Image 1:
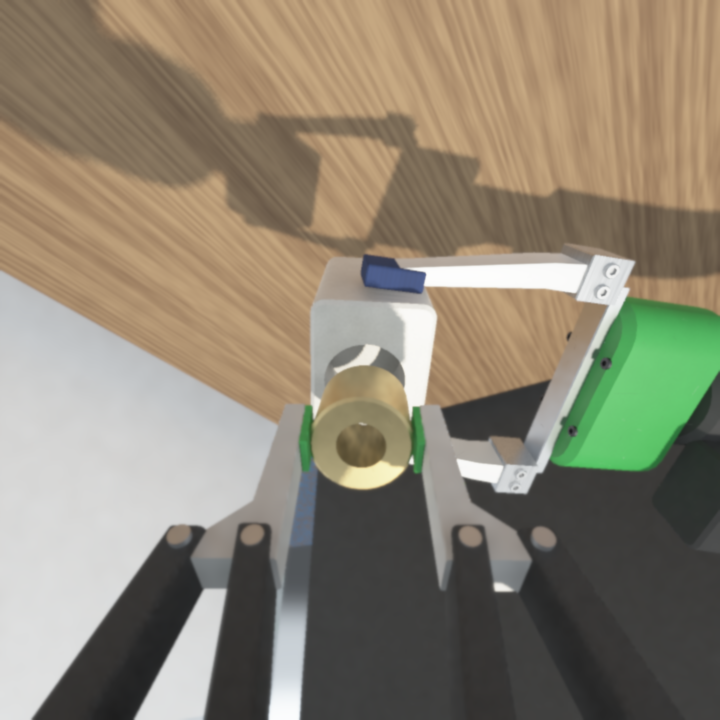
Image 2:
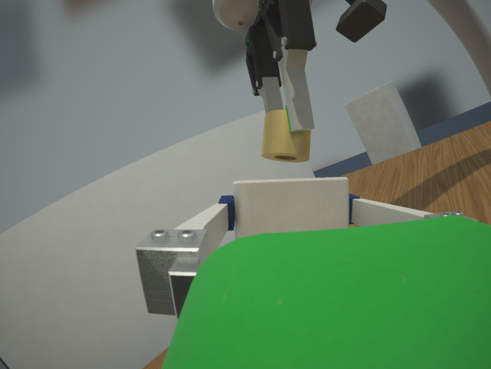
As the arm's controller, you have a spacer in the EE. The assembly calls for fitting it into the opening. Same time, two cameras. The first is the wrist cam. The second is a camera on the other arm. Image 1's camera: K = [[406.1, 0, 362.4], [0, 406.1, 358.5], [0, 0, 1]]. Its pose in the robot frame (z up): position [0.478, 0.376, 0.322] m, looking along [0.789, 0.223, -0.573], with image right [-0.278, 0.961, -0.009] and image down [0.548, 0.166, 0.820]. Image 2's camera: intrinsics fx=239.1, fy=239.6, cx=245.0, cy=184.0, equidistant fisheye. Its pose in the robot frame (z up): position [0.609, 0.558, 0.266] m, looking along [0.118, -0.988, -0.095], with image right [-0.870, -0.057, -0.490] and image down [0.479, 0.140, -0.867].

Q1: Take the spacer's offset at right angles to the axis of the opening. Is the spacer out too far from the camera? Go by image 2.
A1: No
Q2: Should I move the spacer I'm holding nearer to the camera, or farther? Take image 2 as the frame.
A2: I should move it farther.
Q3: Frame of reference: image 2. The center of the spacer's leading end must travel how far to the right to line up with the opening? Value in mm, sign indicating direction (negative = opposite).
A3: 1.8
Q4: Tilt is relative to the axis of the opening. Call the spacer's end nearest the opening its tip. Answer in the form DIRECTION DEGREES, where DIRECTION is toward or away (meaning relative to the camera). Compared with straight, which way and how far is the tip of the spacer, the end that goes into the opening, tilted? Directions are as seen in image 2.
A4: toward 5
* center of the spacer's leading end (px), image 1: [364, 405]
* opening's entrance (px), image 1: [364, 381]
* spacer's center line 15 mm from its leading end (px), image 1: [362, 426]
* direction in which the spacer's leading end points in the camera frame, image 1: [0.04, -0.32, 0.95]
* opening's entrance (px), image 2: [289, 179]
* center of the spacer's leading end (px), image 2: [285, 157]
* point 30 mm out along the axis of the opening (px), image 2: [286, 131]
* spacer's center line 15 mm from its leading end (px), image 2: [287, 134]
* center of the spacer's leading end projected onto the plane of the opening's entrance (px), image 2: [286, 179]
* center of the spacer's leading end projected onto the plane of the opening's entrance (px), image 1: [364, 386]
